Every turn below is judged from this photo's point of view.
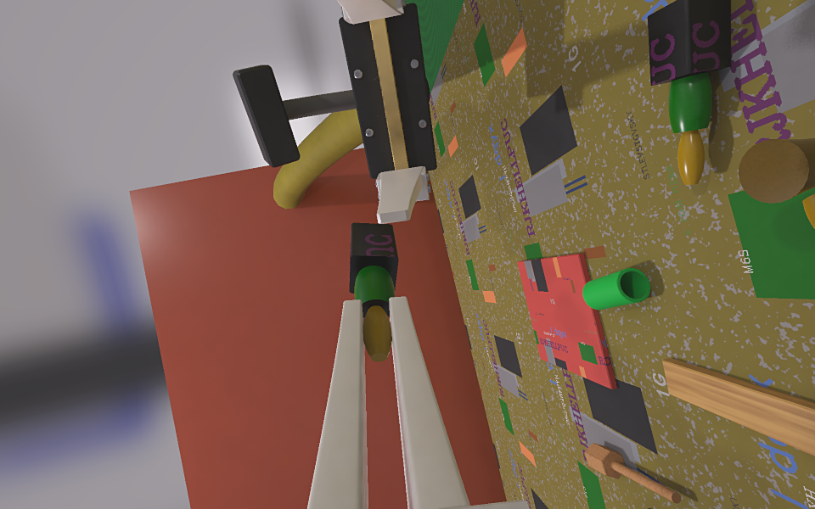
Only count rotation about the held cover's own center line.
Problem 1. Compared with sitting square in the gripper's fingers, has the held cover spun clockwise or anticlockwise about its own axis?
clockwise
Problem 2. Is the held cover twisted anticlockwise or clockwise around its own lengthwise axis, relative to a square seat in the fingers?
clockwise
